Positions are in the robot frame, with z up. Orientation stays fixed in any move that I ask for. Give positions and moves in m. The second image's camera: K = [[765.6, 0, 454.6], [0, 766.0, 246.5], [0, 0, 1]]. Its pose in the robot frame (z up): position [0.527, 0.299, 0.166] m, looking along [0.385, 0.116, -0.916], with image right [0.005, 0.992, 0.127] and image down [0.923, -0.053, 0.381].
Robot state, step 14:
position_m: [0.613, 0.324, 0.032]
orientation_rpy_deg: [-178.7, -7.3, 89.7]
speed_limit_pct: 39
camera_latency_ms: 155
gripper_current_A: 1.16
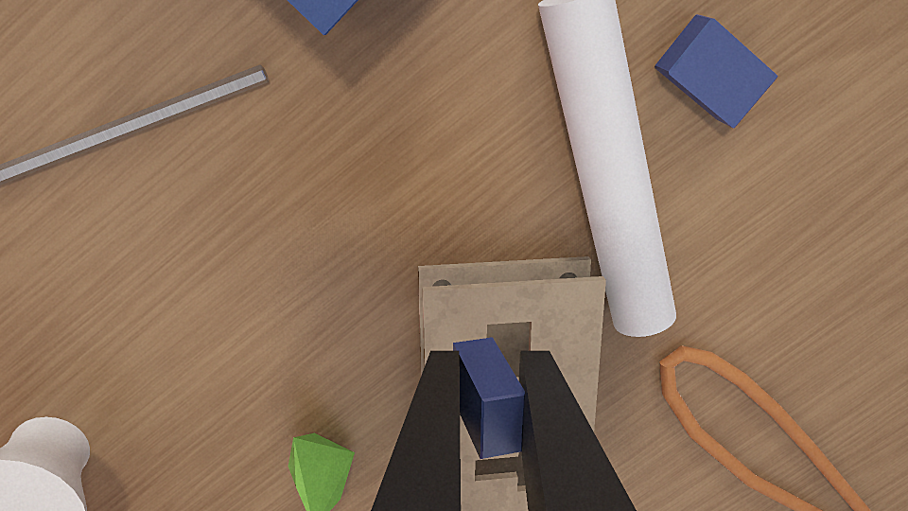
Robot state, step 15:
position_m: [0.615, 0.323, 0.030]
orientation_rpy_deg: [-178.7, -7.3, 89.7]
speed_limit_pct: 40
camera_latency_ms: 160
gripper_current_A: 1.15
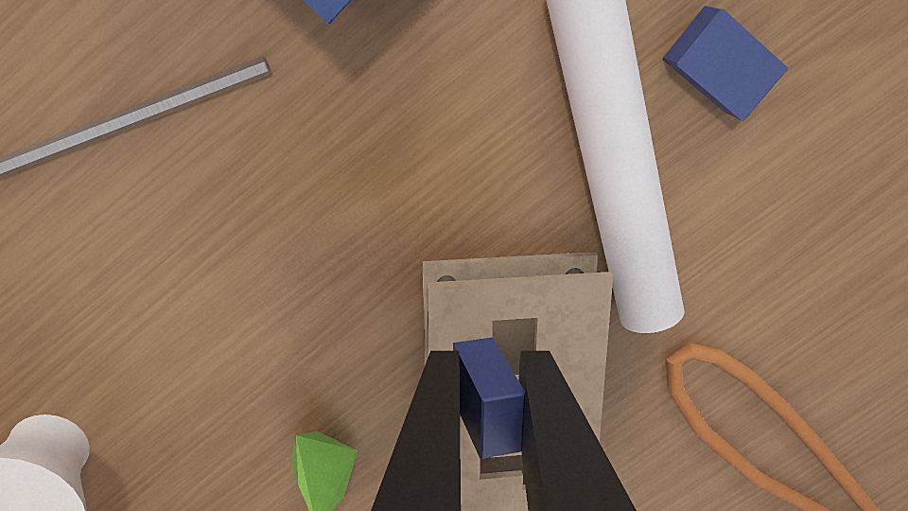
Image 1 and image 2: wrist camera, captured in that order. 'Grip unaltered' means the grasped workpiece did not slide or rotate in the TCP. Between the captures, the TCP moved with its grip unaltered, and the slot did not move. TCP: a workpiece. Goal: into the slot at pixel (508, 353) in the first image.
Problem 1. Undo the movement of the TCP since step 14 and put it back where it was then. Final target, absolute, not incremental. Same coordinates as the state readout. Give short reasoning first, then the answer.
Now at [0.615, 0.323, 0.030]
Move by [-0.002, 0.001, 0.002]
x: 0.615 - 0.002 = 0.613
y: 0.323 + 0.001 = 0.324
z: 0.030 + 0.002 = 0.032
=> [0.613, 0.324, 0.032]
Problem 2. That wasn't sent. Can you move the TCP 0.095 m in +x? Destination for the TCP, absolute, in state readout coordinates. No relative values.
[0.710, 0.323, 0.030]
